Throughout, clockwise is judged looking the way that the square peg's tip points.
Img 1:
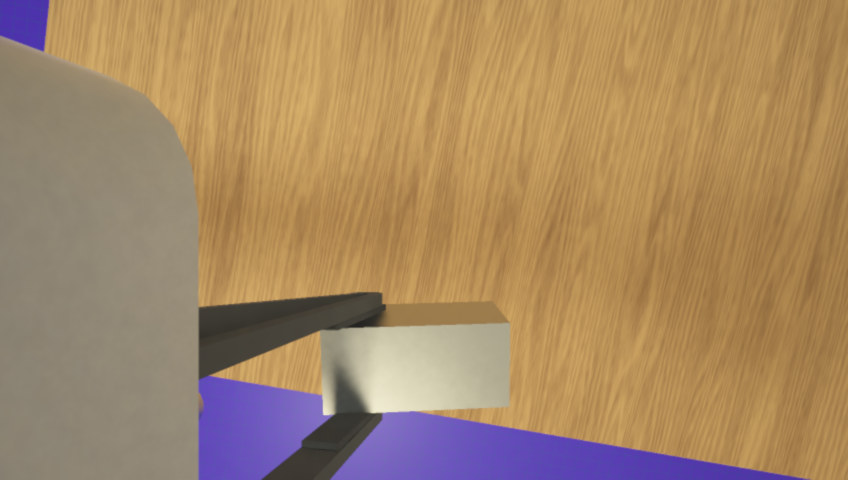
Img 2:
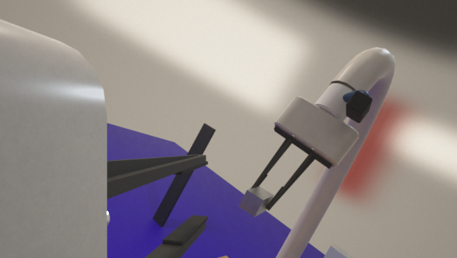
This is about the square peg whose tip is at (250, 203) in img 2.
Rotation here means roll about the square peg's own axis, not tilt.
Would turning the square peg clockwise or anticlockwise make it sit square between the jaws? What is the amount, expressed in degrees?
anticlockwise, 7.7°
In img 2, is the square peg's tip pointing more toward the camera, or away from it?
toward
